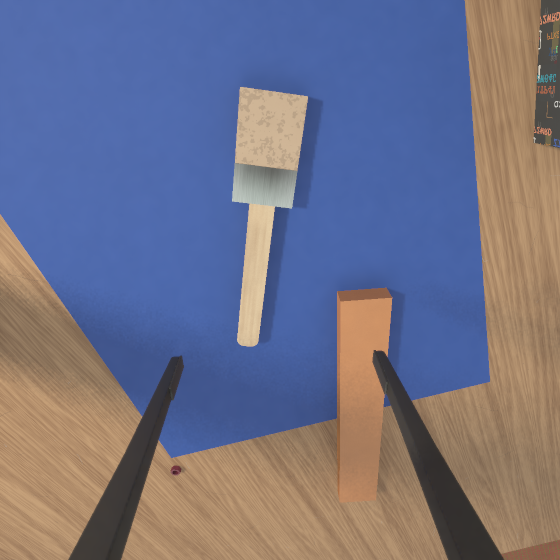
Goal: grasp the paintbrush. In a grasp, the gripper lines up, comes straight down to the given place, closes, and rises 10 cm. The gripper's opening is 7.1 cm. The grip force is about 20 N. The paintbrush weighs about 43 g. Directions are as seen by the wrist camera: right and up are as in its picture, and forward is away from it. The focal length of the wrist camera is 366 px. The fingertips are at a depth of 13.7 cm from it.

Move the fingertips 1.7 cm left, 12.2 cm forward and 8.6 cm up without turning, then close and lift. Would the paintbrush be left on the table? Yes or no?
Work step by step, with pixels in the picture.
Open fingertips: (204, 201) and (304, 199)
Their height above the table: 0.8 cm
Way in: clear.
The fingers overlap it by 0.5 cm from their tips.
Width at the pads: 4.1 cm
Once gripped, the pads press on it head-on.
Weight: about 43 g
Center of mass: (261, 212), 0.9 cm horizontally from the middle of where it's gripped
The pads can hold that.
Answer: No
